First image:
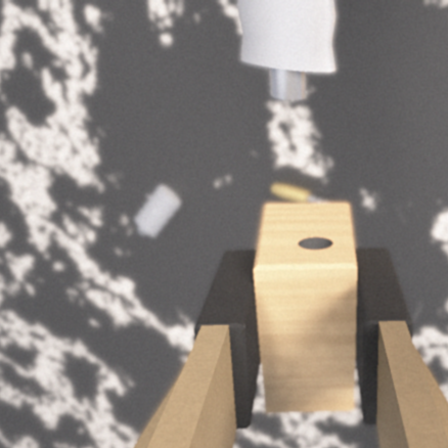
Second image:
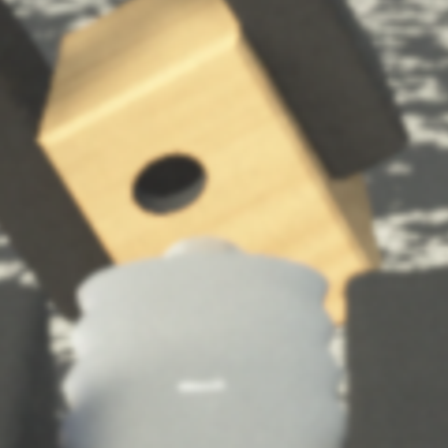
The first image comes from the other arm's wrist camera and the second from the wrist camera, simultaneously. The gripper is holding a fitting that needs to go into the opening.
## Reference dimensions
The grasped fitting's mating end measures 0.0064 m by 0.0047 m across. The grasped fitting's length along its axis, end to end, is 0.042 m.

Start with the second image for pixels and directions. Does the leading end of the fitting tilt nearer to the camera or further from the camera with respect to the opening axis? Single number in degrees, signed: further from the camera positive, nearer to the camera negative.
0
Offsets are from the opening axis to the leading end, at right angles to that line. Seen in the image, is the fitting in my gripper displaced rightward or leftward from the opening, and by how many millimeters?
Rightward, 2.9 mm
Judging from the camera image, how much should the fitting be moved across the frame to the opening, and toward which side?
2.9 mm toward the left
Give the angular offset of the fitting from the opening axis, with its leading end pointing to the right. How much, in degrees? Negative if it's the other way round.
0
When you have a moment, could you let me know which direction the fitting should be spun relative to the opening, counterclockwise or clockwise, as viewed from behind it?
Counterclockwise
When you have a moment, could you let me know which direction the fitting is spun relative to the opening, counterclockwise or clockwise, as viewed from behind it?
Clockwise
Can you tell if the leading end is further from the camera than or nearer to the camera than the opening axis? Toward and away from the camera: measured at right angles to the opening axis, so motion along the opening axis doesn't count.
Nearer
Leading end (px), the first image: (288, 96)
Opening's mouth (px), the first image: (315, 243)
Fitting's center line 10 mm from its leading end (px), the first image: (286, 33)
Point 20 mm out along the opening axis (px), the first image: (313, 143)
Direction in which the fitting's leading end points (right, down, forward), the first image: [-0.02, 0.86, 0.50]
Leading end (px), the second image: (205, 265)
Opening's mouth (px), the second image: (169, 184)
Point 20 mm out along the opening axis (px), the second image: (165, 264)
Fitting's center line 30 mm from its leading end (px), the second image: (204, 437)
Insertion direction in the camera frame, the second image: [-0.11, -0.35, 0.93]
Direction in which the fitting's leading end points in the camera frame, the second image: [-0.11, -0.36, 0.93]
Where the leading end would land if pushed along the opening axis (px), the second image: (204, 150)
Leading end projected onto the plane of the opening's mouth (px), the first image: (294, 246)
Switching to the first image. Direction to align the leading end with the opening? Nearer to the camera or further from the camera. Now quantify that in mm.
Further, 1.1 mm
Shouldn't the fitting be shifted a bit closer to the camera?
No
